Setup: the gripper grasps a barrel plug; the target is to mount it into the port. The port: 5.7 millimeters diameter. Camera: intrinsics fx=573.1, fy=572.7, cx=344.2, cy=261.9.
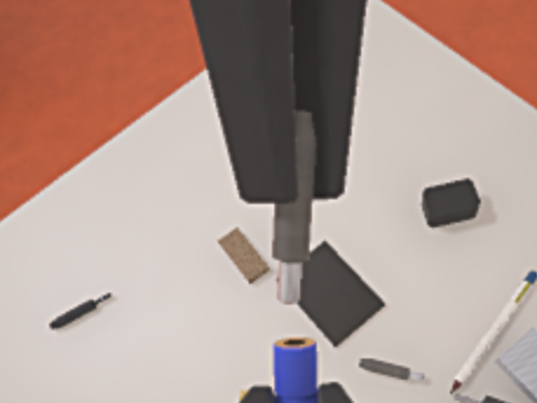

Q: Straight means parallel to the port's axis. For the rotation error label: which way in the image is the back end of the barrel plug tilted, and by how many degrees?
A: Right, 5°

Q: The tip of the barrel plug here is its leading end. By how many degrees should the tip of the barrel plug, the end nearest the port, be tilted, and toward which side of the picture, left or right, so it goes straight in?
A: 5° to the right

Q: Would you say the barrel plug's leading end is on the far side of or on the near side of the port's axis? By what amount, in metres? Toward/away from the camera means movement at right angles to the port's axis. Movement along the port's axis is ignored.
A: Can't tell exactly from this view: probably between 0.0060 m to the near side and 0.0040 m to the far side. I'd look again from closer, or from another side.
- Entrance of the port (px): (294, 342)
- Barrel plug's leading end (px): (288, 302)
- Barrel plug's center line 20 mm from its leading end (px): (292, 220)
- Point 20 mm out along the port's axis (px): (292, 261)
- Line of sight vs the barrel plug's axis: 76°
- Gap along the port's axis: 0.0100 m
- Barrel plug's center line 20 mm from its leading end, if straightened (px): (285, 220)
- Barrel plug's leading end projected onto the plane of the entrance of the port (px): (289, 342)
